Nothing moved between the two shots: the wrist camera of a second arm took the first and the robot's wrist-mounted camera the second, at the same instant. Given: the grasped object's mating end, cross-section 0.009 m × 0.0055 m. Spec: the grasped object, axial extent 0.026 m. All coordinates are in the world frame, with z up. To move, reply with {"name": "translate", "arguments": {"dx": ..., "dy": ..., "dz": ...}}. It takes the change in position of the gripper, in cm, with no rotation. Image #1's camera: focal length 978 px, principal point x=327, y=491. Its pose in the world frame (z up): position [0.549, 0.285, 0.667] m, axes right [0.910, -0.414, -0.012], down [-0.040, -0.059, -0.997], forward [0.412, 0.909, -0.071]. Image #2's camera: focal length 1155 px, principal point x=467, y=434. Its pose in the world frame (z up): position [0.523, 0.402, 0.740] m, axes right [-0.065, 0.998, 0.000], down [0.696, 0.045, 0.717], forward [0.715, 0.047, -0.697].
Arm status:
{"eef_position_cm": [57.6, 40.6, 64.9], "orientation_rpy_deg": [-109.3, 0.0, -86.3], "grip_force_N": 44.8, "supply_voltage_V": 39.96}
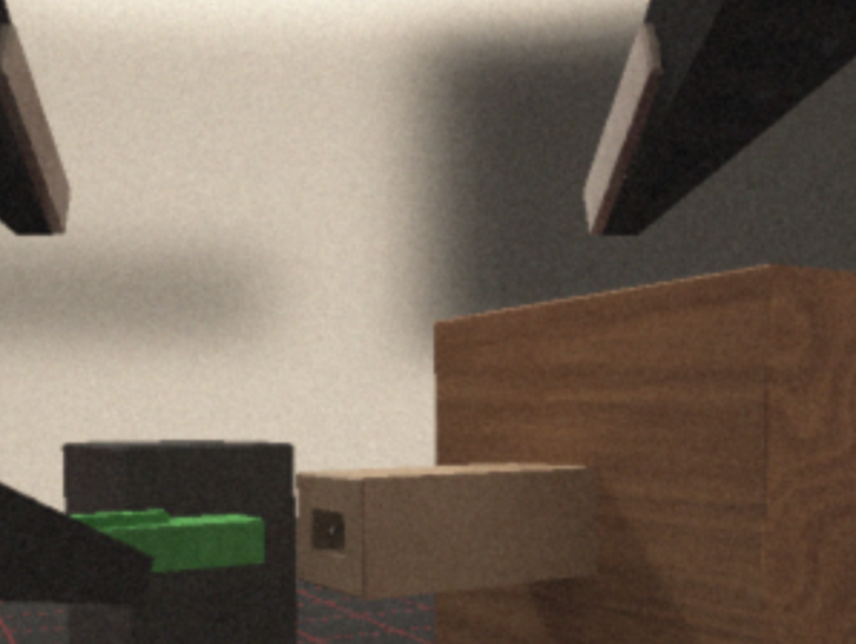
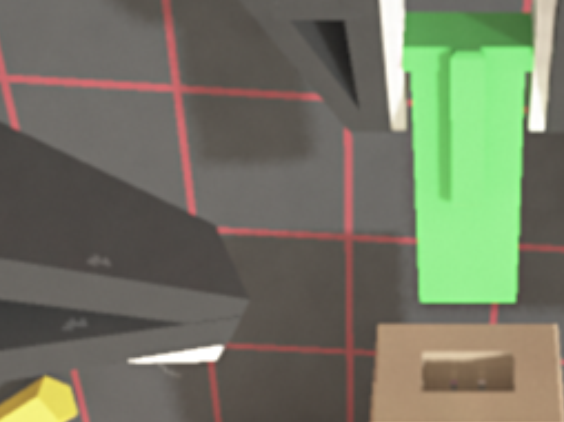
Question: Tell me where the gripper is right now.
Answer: [57.6, 40.6, 64.9]

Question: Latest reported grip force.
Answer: 44.8 N

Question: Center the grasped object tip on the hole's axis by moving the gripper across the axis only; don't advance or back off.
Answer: {"name": "translate", "arguments": {"dx": 0.0, "dy": 0.0, "dz": 0.0}}
